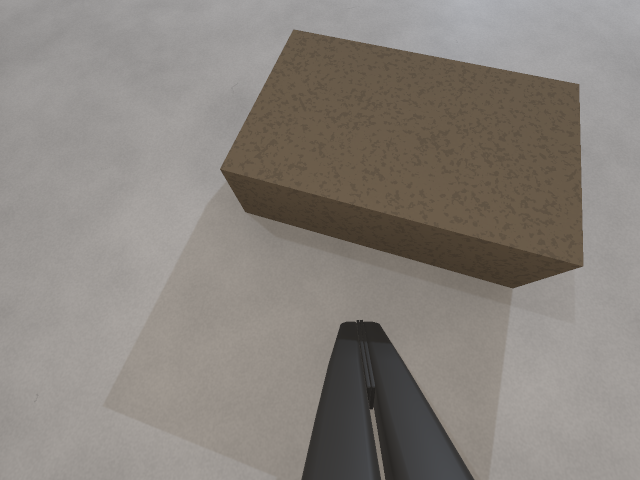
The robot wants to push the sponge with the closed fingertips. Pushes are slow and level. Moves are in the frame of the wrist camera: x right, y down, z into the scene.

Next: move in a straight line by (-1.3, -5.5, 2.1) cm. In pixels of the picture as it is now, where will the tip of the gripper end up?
(315, 163)

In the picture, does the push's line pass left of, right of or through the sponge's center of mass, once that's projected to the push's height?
Left of it

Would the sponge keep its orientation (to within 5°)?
No

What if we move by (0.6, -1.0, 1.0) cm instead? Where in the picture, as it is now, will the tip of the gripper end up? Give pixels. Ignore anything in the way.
(373, 288)

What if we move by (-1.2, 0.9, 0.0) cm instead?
(316, 360)
